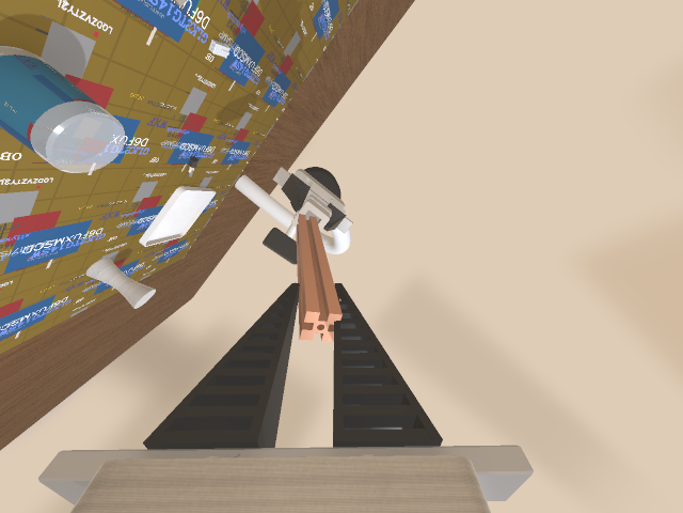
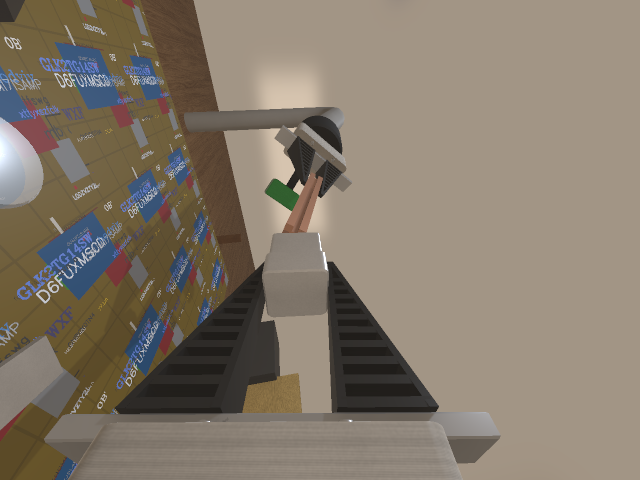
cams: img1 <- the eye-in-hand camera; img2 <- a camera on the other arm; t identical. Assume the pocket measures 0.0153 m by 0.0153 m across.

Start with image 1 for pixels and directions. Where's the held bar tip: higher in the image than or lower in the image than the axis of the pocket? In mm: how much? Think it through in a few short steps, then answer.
Tip at (305, 223), pocket at (310, 221)
Gap along the axis ≈ 20.1 mm
Pushed straight in, it lands at (308, 218)
Its miss has a component of 2.6 px up in the image
Scale that way ≈ 1.03 px/mm
Offset = 2.6 / 1.03 = 2.5 mm
Answer: 2.5 mm higher

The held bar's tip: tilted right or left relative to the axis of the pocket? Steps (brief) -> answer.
Tip at (305, 223)
50 mm back along its center line: (309, 247)
If it were straight, that would be at (298, 240)
The difference has a component of 10.7 px right
At about 1.44 px/mm, that's 10.7 / 1.44 = 7.4 mm
Its tail end leans asin(7.4 / 50) = 9° that way, so its tip points left
Answer: left

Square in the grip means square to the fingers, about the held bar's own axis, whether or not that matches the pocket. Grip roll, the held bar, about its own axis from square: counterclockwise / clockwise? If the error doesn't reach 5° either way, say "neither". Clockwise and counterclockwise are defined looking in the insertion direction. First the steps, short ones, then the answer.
Across its tip, its midline runs from (297, 221) to (314, 225)
Square in the fingers, that would run from (297, 223) to (314, 223)
So it's rolled about 13° clockwise
Answer: clockwise

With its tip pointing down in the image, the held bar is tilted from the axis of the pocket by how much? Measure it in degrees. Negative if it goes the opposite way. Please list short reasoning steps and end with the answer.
Tip at (305, 223)
50 mm back along its center line: (309, 247)
If it were straight, that would be at (298, 240)
The difference has a component of 6.7 px down in the image
At about 1.37 px/mm, that's 6.7 / 1.37 = 4.9 mm
Its tail end leans asin(4.9 / 50) = 6° that way, so its tip points up in the image
Answer: -6

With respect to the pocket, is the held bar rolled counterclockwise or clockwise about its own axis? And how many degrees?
25° counterclockwise

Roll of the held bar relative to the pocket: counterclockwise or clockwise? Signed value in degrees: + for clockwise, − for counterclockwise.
-25
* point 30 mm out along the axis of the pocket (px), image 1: (307, 229)
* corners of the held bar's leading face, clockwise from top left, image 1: (299, 213), (316, 217), (312, 232), (295, 229)
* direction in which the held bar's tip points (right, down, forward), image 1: [-0.17, -0.45, 0.88]
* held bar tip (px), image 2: (292, 236)
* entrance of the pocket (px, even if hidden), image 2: (296, 251)
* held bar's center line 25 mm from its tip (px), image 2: (298, 220)
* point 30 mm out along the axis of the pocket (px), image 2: (296, 228)
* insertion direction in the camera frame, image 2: [0.08, 0.52, -0.85]
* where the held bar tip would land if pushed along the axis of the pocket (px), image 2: (291, 252)
